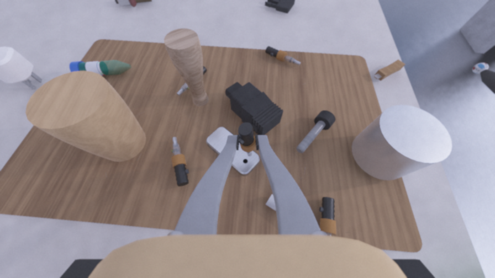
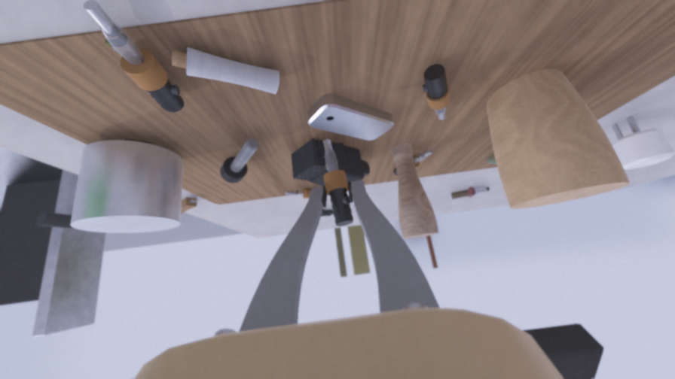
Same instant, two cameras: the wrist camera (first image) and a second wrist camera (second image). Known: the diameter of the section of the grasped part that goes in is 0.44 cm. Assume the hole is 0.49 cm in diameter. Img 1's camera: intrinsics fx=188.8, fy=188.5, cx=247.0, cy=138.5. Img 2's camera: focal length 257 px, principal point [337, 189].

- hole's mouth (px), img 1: [245, 161]
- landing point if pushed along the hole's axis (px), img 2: [324, 120]
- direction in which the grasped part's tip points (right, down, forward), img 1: [0.07, 0.41, 0.91]
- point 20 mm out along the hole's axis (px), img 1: [245, 153]
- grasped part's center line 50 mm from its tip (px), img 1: [245, 130]
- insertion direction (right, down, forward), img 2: [-0.13, -0.95, 0.28]
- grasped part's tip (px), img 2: [326, 141]
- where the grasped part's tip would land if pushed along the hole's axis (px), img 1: [249, 160]
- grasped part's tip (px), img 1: [249, 154]
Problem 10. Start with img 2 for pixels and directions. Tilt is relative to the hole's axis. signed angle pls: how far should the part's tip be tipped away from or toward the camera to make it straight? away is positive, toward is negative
-4°
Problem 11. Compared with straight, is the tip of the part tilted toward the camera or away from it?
The tip is tilted 4° away from the camera.
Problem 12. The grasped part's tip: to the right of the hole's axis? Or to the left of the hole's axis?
left
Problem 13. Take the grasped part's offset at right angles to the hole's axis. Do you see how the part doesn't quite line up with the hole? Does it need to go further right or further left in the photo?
It needs to go further right.
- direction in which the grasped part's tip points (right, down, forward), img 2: [-0.20, -0.91, 0.35]
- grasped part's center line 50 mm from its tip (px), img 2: [343, 217]
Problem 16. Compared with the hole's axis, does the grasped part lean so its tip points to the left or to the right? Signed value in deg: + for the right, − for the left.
-4
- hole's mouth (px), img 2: [330, 118]
